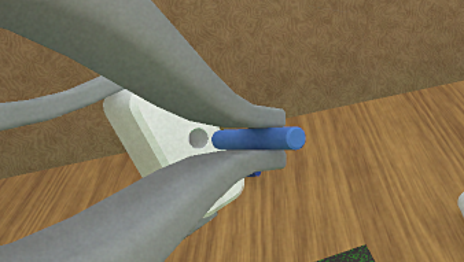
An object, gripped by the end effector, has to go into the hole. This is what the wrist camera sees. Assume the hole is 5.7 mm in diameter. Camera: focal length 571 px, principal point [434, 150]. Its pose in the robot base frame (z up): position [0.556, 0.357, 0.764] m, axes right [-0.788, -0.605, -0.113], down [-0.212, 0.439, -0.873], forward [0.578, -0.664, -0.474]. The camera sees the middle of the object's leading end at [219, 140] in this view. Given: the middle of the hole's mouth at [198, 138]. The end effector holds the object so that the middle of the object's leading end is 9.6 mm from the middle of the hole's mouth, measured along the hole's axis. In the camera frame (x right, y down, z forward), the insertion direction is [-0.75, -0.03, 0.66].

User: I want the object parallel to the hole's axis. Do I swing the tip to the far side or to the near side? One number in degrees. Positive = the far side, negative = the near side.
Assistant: -0.1
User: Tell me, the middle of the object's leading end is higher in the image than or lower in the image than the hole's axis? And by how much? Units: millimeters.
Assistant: 0 mm
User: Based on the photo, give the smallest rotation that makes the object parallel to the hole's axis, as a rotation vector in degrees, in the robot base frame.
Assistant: [0, -1, -1]
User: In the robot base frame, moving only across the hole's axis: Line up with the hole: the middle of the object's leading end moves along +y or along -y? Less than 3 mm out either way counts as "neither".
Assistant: neither
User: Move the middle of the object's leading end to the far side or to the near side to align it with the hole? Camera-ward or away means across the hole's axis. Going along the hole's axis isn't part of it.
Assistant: near side
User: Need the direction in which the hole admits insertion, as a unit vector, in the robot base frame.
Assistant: [0.98, 0.00, -0.21]
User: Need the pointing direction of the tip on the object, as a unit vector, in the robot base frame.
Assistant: [0.97, 0.01, -0.23]
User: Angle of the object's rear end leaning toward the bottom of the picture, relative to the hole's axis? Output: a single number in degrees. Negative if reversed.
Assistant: -1.5
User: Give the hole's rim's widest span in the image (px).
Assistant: 20
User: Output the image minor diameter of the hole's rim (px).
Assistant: 20
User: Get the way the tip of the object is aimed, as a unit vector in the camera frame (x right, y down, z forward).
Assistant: [-0.75, 0.00, 0.66]
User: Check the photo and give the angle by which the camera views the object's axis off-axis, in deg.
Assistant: 27.8
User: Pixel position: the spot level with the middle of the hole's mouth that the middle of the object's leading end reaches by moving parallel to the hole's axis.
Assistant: [202, 139]
